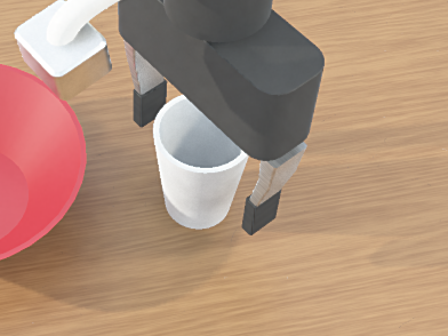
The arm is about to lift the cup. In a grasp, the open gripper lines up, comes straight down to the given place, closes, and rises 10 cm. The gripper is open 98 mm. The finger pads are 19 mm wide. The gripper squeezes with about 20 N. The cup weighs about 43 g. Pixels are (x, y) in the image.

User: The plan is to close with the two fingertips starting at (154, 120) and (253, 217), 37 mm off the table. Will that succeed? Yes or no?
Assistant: Yes
